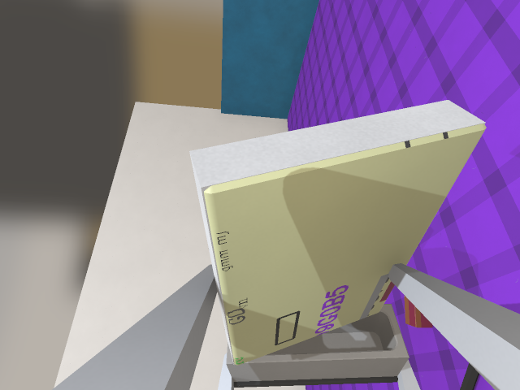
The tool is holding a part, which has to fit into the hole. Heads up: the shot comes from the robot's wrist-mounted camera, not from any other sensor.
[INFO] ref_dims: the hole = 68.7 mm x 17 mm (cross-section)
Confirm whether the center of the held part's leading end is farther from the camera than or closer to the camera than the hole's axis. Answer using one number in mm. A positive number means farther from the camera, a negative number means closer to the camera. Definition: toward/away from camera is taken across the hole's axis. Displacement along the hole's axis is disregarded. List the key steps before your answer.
Leading end at [305, 323], hole at [312, 331]
Gap along the axis ≈ 9.9 mm
Pushed straight in, it lands at [304, 333]
Its miss has a component of 2.5 px closer to the camera
Scale that way ≈ 2.25 px/mm
Offset = 2.5 / 2.25 = 1.1 mm
Answer: -1.1
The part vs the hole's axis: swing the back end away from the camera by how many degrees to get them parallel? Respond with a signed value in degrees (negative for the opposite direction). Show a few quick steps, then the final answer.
If it were straight, the part would be seen about 25° from end-on
It's seen about 25° from end-on
Its back end leans 25 - 25 = 0°
Answer: 0
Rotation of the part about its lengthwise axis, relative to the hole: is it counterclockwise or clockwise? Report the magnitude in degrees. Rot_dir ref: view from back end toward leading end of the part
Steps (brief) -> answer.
Across its leading end, its midline runs from [231, 349] to [371, 299]
Matched to the hole, that would run from [228, 323] to [382, 322]
So it's rolled about 19° counterclockwise
Answer: counterclockwise, 19°
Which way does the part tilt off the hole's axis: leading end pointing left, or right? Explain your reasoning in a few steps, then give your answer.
Leading end at [305, 323]
50 mm back along its center line: [321, 251]
If it were straight, that would be at [308, 248]
The difference has a component of 13.6 px right
At about 3.33 px/mm, that's 13.6 / 3.33 = 4.1 mm
Its back end leans asin(4.1 / 50) = 5° that way, so its leading end points left
Answer: left
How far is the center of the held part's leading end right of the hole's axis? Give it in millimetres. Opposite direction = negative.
-3.4
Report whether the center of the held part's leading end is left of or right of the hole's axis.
left
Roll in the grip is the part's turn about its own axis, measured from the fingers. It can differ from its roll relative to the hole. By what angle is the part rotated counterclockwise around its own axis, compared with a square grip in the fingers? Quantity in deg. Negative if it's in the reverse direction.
19
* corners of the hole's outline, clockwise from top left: [236, 316], [386, 310], [398, 348], [234, 355]
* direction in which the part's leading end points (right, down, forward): [0.00, 0.71, 0.70]
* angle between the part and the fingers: 53°
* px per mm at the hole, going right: 2.3
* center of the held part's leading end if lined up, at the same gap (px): [313, 321]
